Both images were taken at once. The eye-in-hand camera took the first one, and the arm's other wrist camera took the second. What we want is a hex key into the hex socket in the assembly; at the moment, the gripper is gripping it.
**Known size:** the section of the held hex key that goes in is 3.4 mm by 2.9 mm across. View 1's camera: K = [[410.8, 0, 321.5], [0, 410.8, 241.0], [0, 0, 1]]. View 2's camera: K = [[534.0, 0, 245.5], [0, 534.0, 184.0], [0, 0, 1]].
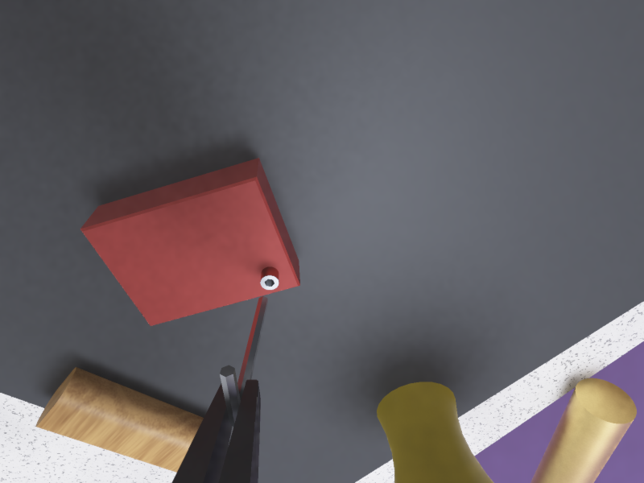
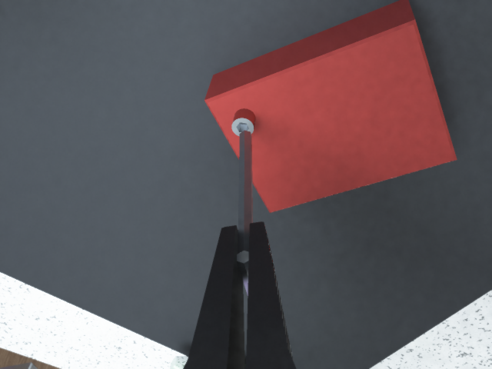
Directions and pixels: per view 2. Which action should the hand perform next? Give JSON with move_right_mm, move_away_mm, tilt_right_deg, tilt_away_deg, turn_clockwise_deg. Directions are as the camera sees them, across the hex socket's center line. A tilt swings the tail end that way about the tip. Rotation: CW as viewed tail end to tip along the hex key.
{"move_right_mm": -1.2, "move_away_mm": 2.3, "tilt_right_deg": -7, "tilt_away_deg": 0, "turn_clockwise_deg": -15}
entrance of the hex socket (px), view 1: [269, 282]
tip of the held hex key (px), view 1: [263, 299]
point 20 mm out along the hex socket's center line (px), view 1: [267, 324]
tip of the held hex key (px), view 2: [245, 134]
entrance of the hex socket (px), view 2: [242, 127]
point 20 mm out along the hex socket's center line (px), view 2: [233, 171]
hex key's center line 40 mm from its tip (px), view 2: [245, 246]
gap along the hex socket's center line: 7 mm
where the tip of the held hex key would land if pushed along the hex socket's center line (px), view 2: [248, 121]
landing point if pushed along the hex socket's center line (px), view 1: [264, 287]
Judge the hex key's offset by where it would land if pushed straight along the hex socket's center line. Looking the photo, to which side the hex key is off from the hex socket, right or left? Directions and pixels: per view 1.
Left
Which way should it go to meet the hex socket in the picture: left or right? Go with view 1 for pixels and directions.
Right
